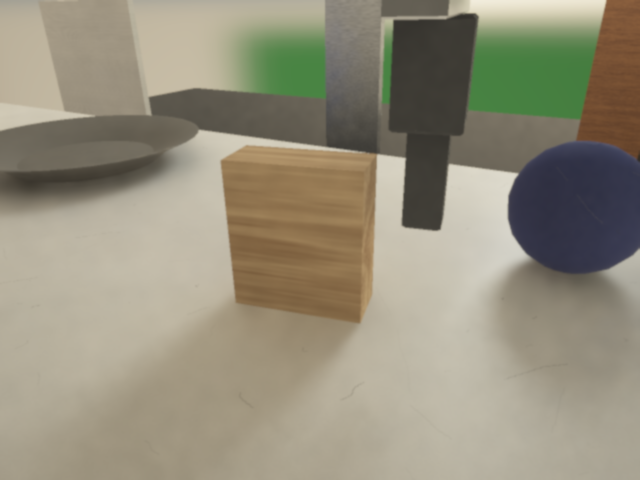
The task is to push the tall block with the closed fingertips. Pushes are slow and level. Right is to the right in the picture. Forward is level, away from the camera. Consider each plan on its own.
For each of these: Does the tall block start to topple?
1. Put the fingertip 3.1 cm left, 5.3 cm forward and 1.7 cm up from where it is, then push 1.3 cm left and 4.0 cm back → Yes.
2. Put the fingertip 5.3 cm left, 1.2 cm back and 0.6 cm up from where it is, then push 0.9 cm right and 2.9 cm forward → Yes.
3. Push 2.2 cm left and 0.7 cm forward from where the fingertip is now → No.
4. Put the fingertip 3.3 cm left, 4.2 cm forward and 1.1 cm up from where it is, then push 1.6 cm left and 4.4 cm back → Yes.
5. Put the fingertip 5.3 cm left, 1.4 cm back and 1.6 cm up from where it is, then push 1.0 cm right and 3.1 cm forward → Yes.
